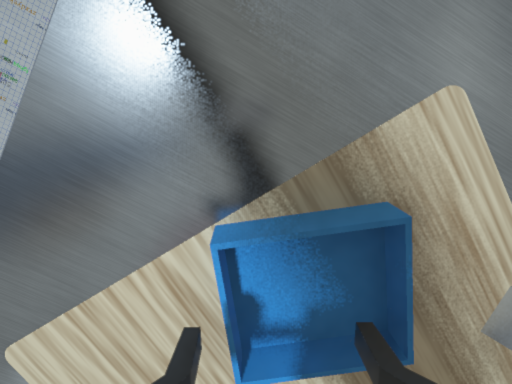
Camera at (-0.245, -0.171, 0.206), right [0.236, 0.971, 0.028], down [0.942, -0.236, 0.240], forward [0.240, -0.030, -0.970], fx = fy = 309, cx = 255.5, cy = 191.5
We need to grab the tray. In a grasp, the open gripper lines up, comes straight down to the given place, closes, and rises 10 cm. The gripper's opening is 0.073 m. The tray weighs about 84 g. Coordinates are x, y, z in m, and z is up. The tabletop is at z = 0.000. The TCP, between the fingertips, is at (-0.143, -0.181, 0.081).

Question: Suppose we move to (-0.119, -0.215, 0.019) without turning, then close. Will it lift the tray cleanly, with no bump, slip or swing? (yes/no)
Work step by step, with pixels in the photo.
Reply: Open fingertips: (176, 315) and (282, 312)
Their height above the table: 0.019 m
Way in: clear.
The fingers overlap it by 0.015 m from their tips.
Width at the pads: 0.005 m
Once gripped, the pads press on it head-on.
Weight: about 84 g
Center of mass: (311, 289), 0.060 m horizontally from the middle of where it's gripped
The pads can hold that.
Answer: yes
